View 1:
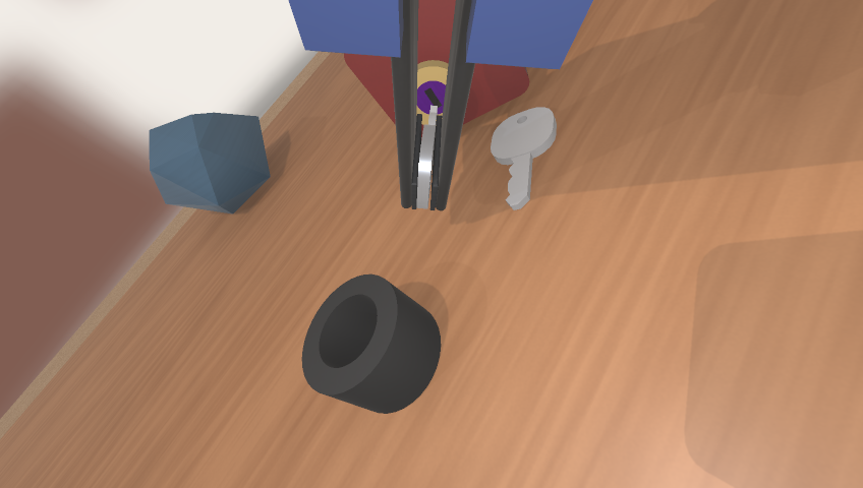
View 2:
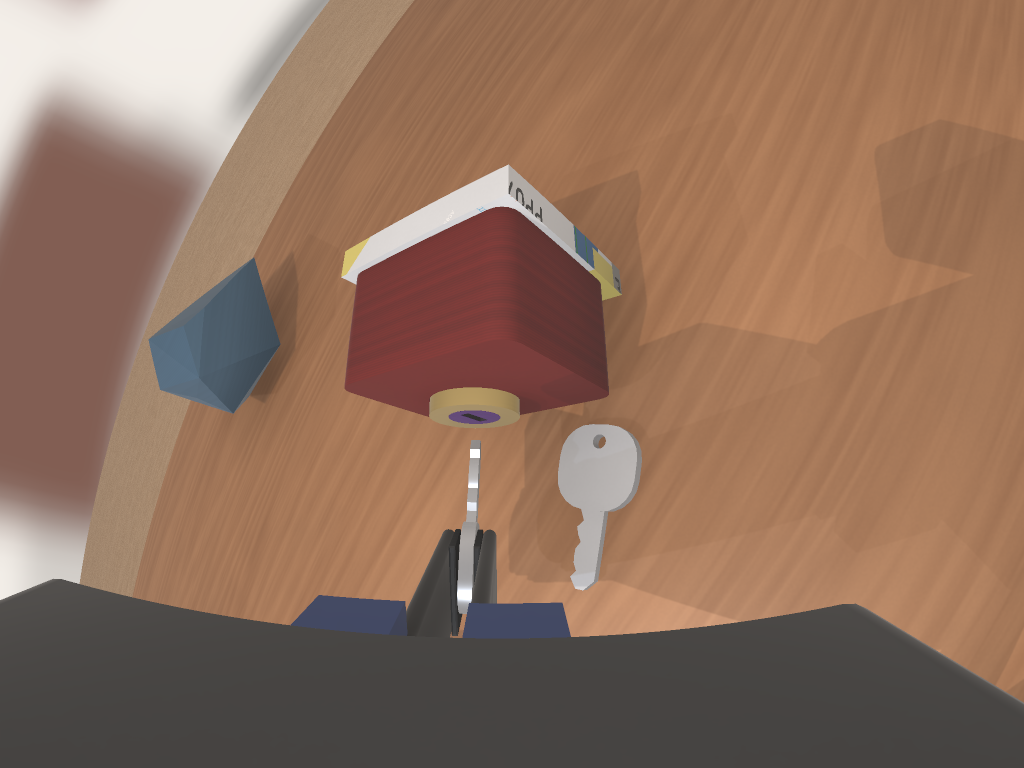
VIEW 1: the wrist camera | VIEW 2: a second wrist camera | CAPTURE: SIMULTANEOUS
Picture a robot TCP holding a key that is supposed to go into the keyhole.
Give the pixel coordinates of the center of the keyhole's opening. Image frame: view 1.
[433, 98]

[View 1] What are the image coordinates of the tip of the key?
[434, 109]

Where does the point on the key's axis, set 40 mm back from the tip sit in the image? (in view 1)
[424, 180]

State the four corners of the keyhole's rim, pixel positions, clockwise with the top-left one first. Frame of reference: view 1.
[423, 91], [430, 87], [442, 105], [435, 108]

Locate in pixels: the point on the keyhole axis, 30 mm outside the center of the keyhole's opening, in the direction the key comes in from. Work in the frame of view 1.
[430, 147]

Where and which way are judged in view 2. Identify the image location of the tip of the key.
[476, 441]

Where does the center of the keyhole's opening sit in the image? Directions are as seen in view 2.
[474, 417]

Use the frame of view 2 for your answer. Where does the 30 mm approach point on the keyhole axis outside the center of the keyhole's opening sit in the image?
[473, 528]

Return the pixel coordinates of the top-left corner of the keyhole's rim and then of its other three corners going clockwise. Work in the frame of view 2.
[460, 414], [468, 413], [488, 419], [480, 421]

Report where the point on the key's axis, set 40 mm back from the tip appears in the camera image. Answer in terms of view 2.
[468, 590]

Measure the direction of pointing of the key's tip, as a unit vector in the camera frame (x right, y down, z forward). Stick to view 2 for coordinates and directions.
[0.04, -0.94, 0.35]

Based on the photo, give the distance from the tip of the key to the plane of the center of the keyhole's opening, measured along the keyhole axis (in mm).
6.5 mm

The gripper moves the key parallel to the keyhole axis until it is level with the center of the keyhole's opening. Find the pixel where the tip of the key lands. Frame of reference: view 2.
[476, 418]

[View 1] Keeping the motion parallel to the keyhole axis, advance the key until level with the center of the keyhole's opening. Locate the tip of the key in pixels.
[434, 100]

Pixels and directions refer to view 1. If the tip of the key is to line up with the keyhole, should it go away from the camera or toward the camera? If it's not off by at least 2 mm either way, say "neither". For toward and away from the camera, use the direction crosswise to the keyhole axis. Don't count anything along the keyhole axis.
neither

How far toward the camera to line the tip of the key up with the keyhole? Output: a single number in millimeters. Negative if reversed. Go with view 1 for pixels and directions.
0.7

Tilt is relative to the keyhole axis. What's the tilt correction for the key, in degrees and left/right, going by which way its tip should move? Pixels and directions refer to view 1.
2° left

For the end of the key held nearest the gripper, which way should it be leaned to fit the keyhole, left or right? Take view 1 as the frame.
right

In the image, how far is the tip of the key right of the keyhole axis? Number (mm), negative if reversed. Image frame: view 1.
0.5

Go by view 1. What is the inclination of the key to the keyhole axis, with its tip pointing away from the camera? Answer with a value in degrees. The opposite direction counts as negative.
2

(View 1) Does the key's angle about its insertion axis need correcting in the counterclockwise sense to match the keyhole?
Yes.

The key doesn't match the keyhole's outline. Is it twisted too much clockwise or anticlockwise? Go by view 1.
clockwise
